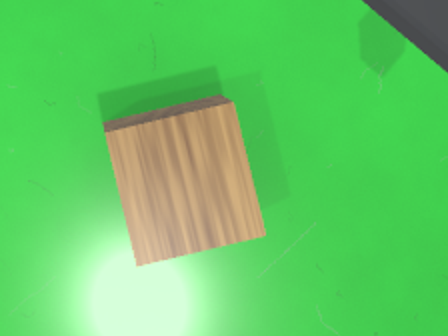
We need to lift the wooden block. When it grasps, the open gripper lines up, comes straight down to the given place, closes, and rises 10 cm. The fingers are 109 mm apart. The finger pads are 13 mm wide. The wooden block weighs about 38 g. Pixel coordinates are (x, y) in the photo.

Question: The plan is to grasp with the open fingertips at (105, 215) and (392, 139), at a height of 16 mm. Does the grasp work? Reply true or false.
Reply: true
